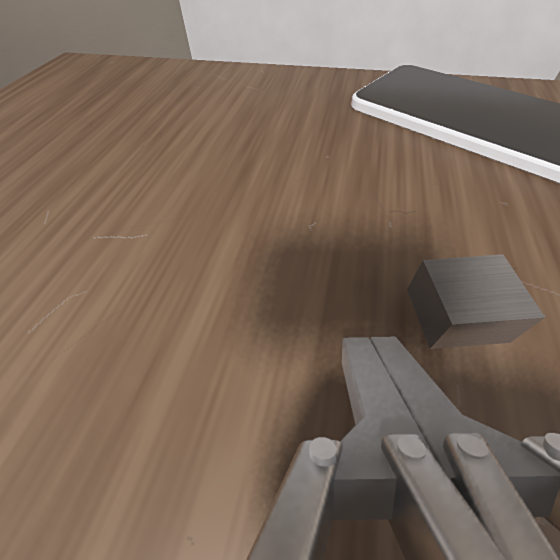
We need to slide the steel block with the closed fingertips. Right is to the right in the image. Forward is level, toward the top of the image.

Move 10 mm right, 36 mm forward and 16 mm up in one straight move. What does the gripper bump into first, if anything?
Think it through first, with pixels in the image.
Path of the gripper's tip: (368, 350) to (390, 231)
Height above the table: 10 mm to 26 mm
Nothing is in the way.
Answer: Nothing

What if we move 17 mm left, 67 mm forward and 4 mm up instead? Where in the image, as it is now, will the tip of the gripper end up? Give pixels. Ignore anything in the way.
(305, 203)
